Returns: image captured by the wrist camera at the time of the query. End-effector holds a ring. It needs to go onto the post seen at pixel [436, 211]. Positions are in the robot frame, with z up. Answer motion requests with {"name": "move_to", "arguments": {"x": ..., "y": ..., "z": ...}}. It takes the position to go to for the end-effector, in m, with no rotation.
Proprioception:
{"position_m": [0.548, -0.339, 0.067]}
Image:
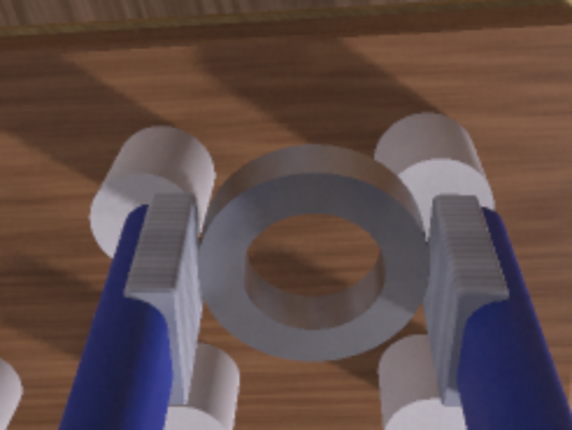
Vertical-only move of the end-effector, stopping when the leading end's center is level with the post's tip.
{"name": "move_to", "arguments": {"x": 0.548, "y": -0.339, "z": 0.050}}
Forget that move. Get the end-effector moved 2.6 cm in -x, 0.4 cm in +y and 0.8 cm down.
{"name": "move_to", "arguments": {"x": 0.522, "y": -0.335, "z": 0.059}}
